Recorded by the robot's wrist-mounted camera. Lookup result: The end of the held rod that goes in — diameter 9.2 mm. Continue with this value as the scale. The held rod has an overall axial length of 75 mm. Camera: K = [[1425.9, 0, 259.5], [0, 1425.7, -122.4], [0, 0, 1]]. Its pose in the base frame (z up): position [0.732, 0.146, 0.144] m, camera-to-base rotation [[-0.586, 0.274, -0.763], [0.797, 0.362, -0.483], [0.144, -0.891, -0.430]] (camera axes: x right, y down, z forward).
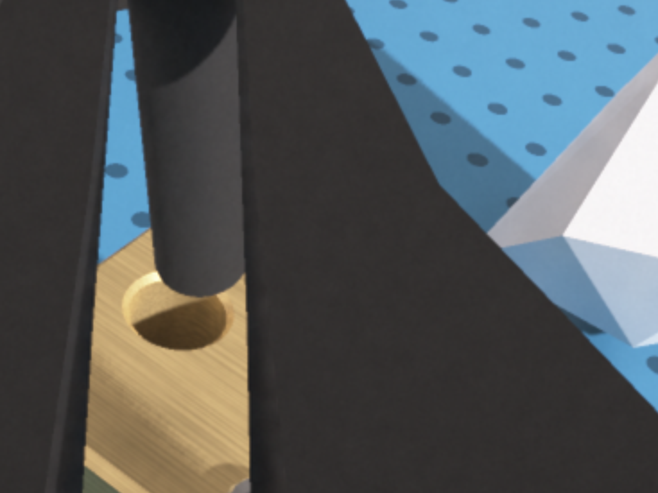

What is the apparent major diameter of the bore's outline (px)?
99 px
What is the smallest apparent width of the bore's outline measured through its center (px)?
70 px
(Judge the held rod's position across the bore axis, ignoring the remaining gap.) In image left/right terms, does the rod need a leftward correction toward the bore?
Yes
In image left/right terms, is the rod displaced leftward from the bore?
No
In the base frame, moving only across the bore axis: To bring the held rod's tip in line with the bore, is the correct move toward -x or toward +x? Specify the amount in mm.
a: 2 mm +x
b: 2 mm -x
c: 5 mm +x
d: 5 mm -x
d
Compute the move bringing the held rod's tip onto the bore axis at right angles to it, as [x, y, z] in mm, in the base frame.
[-5.3, -5.2, 0.0]
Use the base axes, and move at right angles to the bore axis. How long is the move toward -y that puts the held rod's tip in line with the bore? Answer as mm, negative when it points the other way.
5
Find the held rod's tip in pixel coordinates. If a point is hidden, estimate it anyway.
[201, 257]
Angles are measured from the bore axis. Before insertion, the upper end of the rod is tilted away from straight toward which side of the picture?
Left
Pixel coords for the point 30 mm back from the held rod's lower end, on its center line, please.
[185, 34]
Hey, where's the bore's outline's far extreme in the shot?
[184, 275]
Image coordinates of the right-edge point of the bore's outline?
[227, 316]
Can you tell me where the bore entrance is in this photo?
[178, 309]
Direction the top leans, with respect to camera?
Toward the camera.
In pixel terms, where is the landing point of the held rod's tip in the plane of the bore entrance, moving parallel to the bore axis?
[184, 361]
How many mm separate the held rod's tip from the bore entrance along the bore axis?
14 mm
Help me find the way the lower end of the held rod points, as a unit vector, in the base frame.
[-0.26, 0.00, -0.96]
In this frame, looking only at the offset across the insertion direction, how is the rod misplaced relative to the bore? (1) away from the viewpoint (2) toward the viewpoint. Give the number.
2
